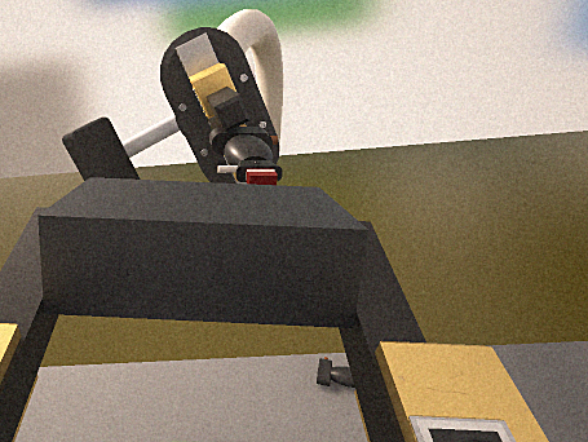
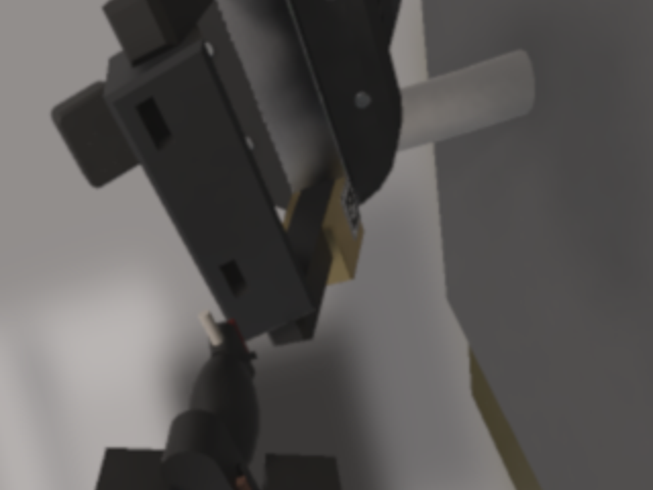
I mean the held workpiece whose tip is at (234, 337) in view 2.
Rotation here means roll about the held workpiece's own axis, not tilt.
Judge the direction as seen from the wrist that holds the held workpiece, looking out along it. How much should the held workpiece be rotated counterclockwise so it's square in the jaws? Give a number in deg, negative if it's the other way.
-26
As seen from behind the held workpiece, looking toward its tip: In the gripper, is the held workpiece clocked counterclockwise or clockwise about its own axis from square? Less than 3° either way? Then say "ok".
Counterclockwise
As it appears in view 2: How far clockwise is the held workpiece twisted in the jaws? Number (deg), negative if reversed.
-26
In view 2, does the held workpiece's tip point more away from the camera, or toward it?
Away
